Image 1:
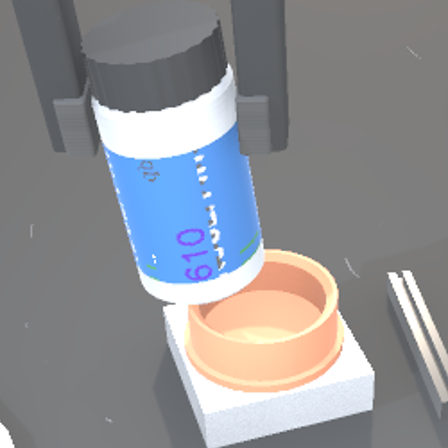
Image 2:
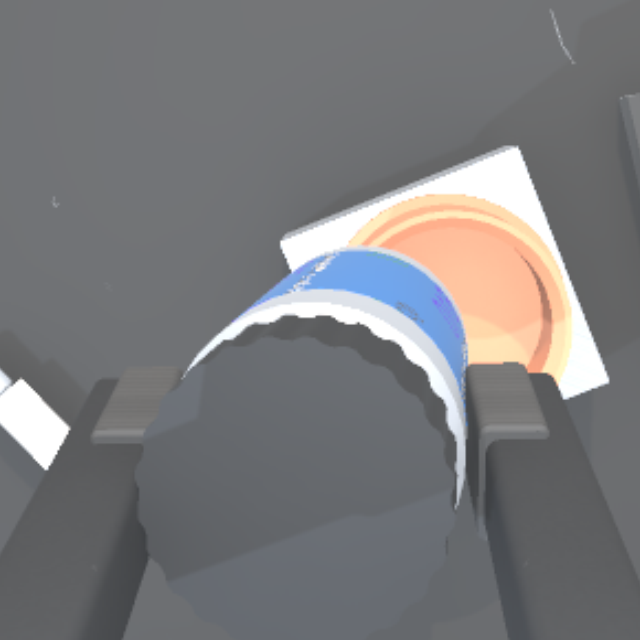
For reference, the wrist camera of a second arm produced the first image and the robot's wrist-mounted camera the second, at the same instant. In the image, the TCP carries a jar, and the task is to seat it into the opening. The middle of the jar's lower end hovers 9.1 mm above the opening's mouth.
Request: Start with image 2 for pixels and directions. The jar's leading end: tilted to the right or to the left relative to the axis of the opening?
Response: Right
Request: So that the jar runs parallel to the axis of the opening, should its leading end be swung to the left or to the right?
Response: Left
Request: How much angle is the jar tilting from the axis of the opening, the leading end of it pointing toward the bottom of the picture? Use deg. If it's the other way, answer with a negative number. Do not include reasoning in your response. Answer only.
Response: 0.0
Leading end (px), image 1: [203, 269]
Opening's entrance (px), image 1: [261, 294]
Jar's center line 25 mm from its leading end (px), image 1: [186, 193]
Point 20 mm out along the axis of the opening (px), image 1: [258, 236]
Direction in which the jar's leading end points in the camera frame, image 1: [0.17, 0.72, 0.67]
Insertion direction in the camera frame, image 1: [0.07, 0.72, 0.69]
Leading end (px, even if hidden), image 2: [364, 346]
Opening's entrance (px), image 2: [452, 330]
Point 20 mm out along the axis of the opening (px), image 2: [464, 355]
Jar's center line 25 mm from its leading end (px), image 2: [346, 384]
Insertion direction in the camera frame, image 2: [0.01, -0.08, 1.00]
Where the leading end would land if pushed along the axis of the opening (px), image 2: [364, 335]
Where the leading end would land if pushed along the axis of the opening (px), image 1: [205, 295]
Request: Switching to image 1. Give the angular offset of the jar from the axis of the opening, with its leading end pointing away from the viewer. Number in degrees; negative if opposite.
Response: -1.0
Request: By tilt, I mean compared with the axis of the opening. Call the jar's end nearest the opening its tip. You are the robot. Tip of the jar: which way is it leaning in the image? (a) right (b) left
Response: a
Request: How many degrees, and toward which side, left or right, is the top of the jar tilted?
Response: 6.1 degrees, left
